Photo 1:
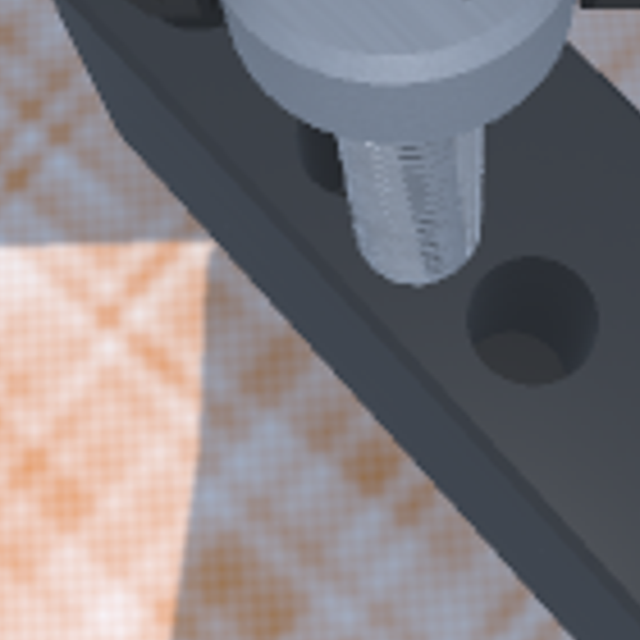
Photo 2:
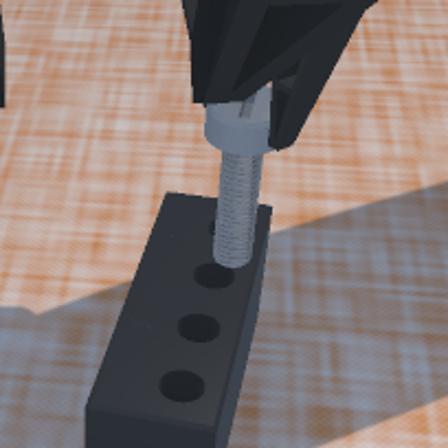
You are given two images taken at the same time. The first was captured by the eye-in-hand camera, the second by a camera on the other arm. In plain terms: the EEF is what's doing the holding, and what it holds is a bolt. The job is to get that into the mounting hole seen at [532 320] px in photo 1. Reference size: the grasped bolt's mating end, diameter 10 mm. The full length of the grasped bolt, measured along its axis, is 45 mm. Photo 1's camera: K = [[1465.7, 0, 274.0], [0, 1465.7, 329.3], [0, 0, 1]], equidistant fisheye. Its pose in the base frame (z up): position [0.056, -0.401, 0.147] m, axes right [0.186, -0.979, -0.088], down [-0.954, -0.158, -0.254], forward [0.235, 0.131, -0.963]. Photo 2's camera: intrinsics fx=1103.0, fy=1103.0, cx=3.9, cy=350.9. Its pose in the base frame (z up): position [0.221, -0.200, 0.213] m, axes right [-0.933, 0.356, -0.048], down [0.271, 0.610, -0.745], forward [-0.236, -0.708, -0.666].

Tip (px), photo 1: (417, 226)
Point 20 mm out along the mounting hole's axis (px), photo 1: (555, 248)
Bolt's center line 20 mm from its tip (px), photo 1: (409, 118)
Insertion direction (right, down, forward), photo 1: [0.09, 0.25, 0.96]
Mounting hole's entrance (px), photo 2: (214, 275)
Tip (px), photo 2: (231, 256)
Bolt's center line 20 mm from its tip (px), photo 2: (238, 193)
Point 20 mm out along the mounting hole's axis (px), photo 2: (220, 215)
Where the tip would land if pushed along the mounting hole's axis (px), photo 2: (227, 299)
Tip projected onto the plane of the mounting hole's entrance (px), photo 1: (416, 280)

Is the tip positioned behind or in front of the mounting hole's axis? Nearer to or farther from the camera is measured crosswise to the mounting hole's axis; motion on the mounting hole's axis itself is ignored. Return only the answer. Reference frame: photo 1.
Behind

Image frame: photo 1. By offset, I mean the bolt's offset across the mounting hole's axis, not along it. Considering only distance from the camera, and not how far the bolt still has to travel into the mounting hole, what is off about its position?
It is too far from the camera

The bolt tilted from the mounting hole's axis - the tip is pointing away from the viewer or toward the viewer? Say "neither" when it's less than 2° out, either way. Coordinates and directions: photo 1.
neither

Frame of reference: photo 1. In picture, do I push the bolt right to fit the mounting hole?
Yes

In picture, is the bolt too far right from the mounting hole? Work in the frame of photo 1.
No

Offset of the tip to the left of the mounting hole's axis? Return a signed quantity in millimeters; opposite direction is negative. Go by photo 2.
-4

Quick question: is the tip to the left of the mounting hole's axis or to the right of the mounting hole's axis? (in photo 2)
Right
